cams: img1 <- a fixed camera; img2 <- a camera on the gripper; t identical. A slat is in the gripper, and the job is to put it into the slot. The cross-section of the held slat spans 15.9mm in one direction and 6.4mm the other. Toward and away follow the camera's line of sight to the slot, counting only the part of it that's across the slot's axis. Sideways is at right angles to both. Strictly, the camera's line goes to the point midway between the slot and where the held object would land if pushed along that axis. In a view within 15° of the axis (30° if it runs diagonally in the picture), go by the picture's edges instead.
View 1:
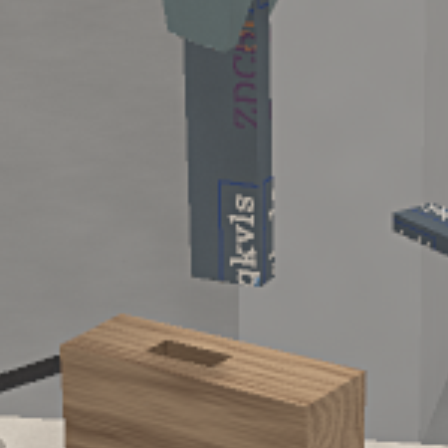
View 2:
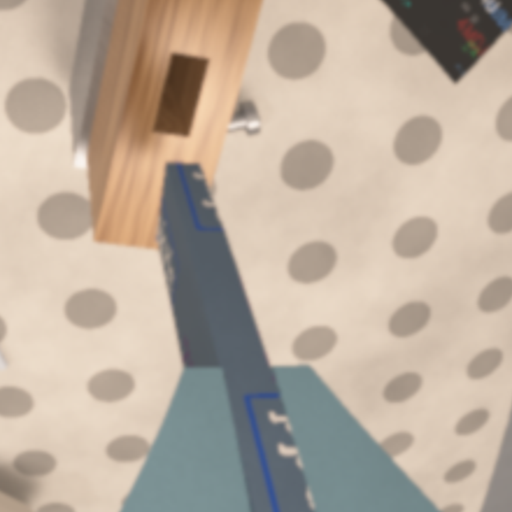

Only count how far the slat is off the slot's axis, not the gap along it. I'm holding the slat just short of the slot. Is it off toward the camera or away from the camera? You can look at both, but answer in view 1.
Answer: It's off toward the camera.
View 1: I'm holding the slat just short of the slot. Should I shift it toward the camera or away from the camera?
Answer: I should shift it away from the camera.
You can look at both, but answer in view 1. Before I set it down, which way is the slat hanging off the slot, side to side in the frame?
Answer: Right
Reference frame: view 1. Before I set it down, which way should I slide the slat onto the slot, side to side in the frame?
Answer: Left
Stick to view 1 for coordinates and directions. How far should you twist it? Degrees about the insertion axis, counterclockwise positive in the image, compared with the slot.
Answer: -8
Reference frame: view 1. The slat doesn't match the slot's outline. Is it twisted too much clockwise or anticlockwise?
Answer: anticlockwise
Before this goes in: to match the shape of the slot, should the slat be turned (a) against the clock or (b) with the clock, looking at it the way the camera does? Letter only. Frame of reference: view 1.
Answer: b
